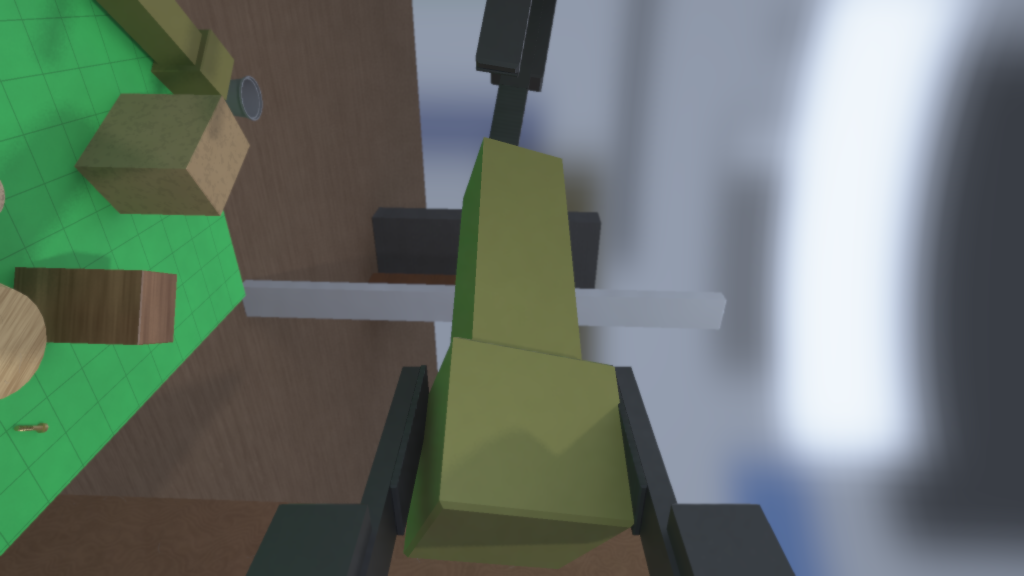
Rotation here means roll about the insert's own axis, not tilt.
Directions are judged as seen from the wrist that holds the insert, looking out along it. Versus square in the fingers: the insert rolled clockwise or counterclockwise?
clockwise
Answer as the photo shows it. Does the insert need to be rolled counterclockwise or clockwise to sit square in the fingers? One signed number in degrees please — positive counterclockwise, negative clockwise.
+18
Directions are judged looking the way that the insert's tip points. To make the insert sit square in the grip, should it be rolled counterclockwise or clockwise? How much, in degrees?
counterclockwise, 18°
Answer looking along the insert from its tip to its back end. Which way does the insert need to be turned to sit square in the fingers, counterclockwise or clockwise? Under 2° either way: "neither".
clockwise
